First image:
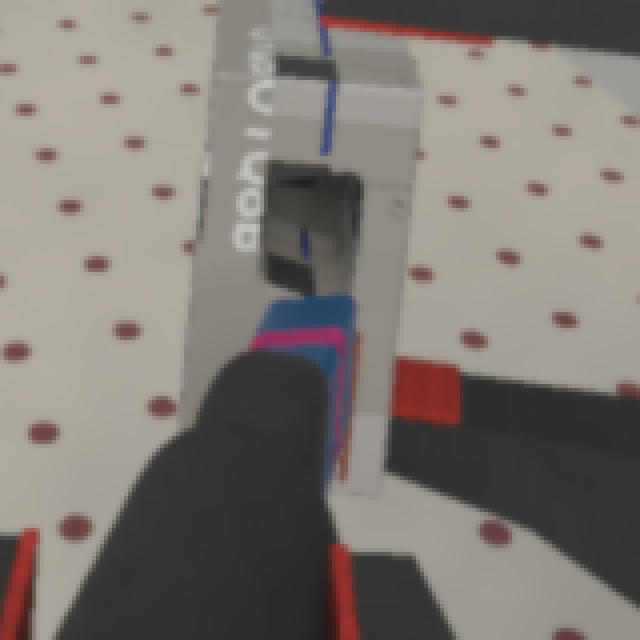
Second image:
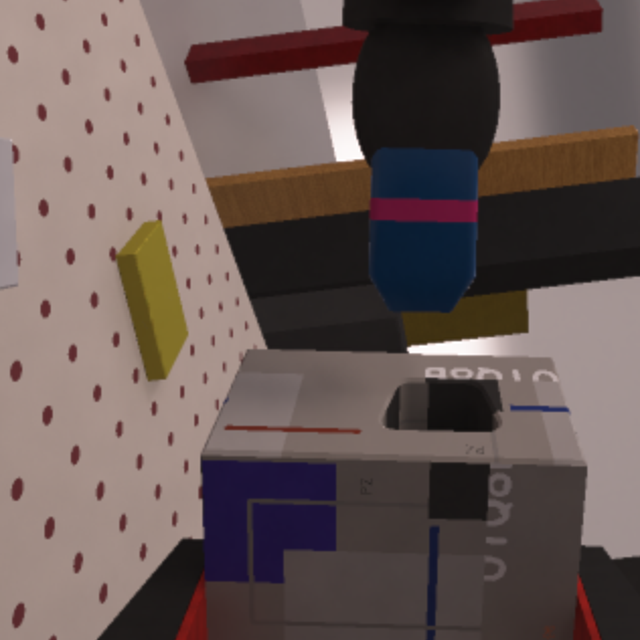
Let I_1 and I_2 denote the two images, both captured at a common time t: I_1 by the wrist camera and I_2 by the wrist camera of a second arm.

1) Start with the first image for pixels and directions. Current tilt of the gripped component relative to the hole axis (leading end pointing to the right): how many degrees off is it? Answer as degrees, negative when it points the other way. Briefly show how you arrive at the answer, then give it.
Leading end at [316, 332]
30 mm back along its center line: [225, 578]
If it were straight, that would be at [341, 598]
The difference has a component of 114.8 px to the left
At about 17.06 px/mm, that's 114.8 / 17.06 = 6.7 mm
Its tail end leans asin(6.7 / 30) = 13° that way, so its leading end points to the right
So: +13

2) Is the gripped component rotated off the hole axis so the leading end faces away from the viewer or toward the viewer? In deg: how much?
away, 3°

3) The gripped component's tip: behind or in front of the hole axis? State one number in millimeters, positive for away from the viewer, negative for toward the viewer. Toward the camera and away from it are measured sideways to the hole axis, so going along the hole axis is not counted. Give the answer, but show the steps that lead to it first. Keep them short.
The first image: leading end at [316, 332], hole at [311, 238]
The second image: leading end at [419, 306], hole at [439, 403]
Let g be the gap along the axis, d the offset away from the first image's camera, and s the offset to the right in the first image
s ≈ -0.3 mm
In the first image it looks 7.0 mm out along the axis: 0.42 g + 0.91 d = 7.0
In the second image it looks 9.1 mm out along the axis: 0.82 g - 0.14 d - 0.55 s = 9.1
Solving: g = 11.3 mm, d = 2.5 mm
So: +2.5

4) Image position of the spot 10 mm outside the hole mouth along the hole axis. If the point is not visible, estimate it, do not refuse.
[316, 294]

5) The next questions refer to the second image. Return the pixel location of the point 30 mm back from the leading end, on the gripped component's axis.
[427, 19]

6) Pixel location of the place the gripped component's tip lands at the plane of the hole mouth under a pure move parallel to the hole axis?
[416, 403]

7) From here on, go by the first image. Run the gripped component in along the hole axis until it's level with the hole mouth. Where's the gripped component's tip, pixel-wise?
[310, 266]
